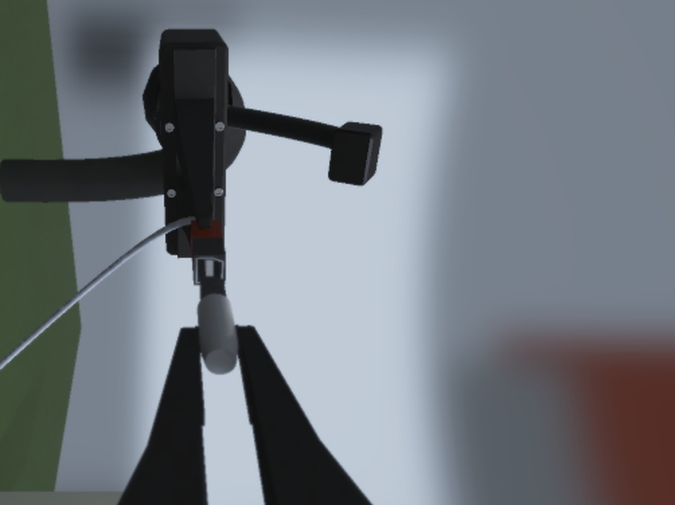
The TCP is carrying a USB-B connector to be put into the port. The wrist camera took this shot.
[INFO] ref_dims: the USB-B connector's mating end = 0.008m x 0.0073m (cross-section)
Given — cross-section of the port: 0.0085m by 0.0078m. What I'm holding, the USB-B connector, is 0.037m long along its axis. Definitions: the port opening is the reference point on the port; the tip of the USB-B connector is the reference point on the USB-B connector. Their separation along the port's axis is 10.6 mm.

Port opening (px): (209, 270)
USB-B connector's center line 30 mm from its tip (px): (218, 345)
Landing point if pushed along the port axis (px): (209, 270)
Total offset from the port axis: 0.0 mm
